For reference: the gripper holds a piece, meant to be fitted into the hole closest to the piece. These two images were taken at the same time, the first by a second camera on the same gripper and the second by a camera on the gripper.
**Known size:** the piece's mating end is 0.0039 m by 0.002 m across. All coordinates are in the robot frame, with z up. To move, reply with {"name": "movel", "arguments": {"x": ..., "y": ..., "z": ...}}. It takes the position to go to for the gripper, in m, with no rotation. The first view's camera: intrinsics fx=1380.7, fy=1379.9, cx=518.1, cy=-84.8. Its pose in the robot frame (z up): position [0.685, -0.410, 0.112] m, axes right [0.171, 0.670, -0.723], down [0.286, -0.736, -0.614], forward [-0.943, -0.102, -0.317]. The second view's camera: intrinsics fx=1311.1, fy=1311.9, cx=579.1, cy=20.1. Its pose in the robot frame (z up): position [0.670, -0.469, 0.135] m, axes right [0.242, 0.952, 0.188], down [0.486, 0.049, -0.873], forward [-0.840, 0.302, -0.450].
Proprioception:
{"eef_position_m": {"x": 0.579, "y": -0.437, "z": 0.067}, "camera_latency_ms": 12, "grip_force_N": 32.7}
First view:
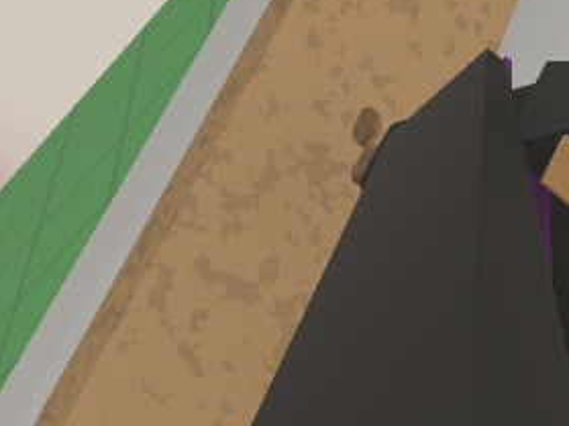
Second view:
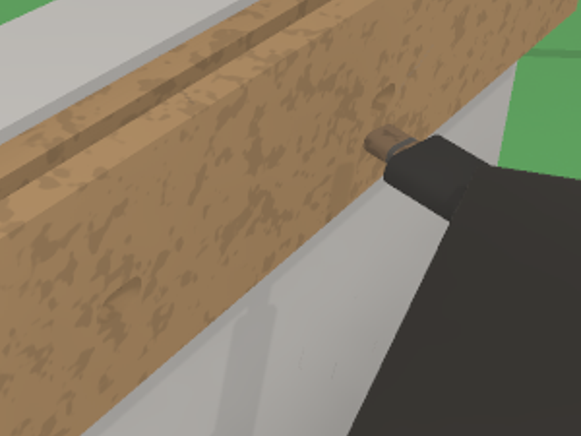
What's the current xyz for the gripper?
{"x": 0.579, "y": -0.437, "z": 0.067}
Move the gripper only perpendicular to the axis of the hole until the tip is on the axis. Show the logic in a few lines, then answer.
Now at {"x": 0.579, "y": -0.437, "z": 0.067}
Move by {"x": -0.004, "y": 0.003, "z": 0.000}
x: 0.579 - 0.004 = 0.575
y: -0.437 + 0.003 = -0.434
z: 0.067 + 0.000 = 0.067
Answer: {"name": "movel", "arguments": {"x": 0.575, "y": -0.434, "z": 0.067}}
